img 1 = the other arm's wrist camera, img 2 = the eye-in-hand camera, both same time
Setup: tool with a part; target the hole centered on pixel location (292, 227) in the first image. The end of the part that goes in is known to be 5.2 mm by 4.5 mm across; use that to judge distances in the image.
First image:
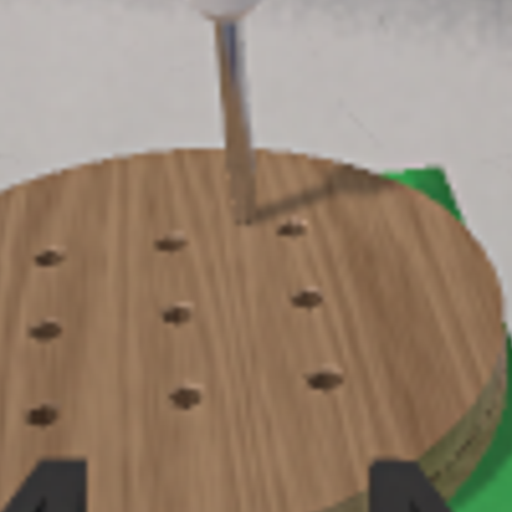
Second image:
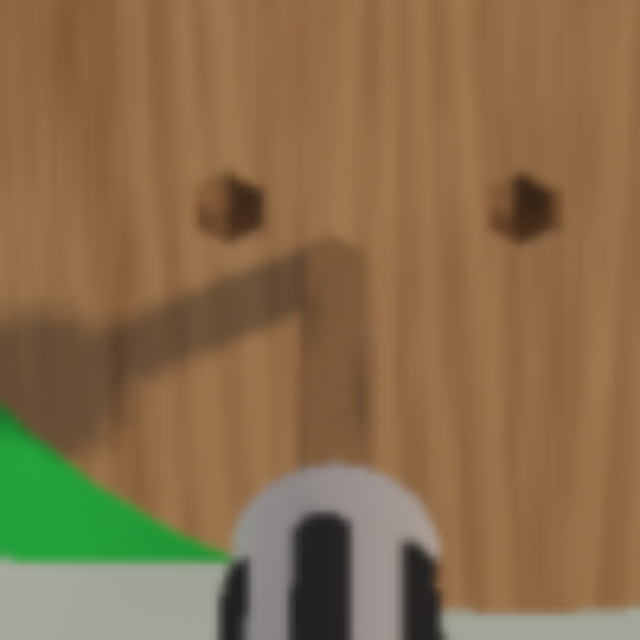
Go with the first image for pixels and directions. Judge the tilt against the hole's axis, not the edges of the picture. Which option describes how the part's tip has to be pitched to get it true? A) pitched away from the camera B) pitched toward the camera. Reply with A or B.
A

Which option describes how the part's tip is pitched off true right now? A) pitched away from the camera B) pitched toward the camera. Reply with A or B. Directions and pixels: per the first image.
B

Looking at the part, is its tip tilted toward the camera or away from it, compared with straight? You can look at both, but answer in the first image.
toward

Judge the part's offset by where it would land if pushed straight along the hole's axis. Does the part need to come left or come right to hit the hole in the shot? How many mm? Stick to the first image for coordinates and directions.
Right, 8 mm

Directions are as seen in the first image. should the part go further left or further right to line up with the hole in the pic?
further right

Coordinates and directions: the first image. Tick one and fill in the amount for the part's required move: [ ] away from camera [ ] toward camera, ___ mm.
Toward camera, 4 mm
